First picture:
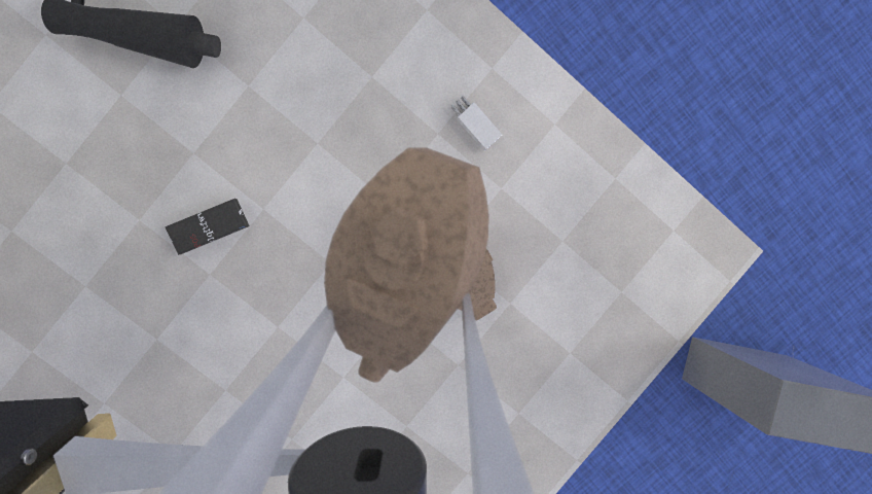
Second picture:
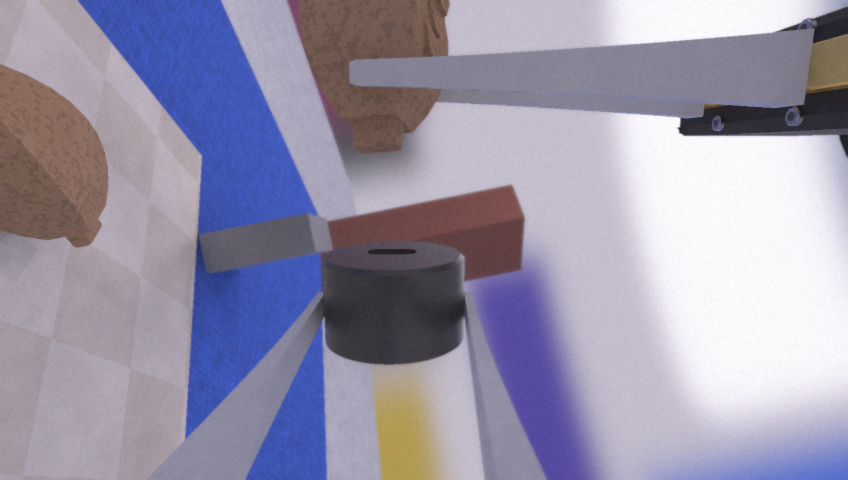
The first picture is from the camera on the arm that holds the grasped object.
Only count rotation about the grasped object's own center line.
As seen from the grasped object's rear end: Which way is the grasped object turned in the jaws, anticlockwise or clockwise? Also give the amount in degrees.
Clockwise, 16°
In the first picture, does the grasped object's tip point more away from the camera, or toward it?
Away
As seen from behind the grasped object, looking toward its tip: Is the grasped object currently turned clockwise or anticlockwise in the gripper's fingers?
Clockwise
